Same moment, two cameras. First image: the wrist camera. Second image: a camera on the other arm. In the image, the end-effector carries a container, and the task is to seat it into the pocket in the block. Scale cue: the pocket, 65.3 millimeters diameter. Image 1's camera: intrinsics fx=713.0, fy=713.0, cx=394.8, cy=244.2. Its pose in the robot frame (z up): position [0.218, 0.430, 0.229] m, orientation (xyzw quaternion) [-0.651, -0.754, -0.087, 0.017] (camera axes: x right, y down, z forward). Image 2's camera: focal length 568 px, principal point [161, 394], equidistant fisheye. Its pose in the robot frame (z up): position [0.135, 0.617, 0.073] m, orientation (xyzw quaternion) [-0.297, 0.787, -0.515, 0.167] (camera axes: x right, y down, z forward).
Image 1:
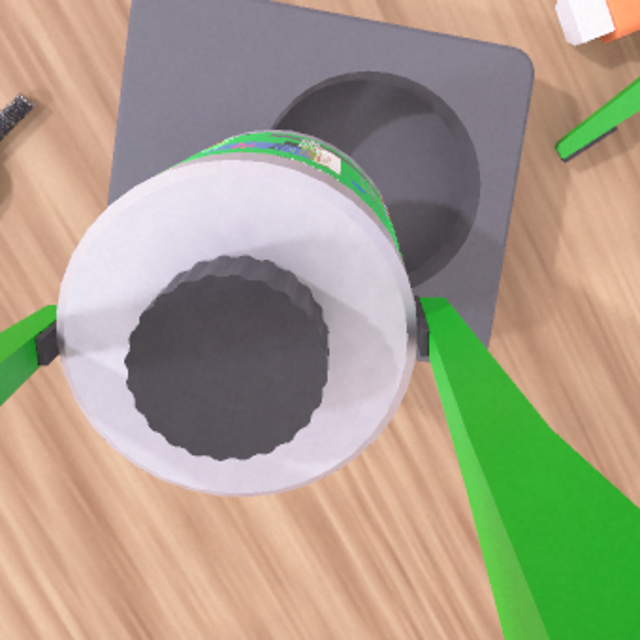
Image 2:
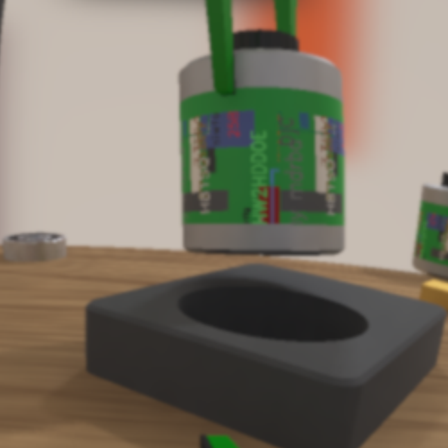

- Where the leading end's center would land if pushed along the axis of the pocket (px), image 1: [278, 240]
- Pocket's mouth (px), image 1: [370, 186]
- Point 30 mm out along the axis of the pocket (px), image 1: [383, 189]
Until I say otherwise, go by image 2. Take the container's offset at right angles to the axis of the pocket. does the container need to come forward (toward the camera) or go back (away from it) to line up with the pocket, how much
forward, 30.1 mm
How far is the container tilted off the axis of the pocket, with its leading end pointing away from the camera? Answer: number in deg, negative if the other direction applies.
-6
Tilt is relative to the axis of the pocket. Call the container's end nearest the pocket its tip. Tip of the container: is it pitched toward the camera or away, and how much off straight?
Toward, 6°
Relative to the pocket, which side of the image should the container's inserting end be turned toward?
Left
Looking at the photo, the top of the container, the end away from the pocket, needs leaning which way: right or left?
right
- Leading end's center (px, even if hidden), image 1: [277, 245]
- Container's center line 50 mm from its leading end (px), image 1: [254, 304]
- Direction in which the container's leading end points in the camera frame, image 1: [-0.07, -0.23, 0.97]
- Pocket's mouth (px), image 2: [273, 309]
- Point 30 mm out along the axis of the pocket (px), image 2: [282, 221]
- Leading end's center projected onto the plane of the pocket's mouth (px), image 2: [260, 288]
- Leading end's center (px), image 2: [263, 251]
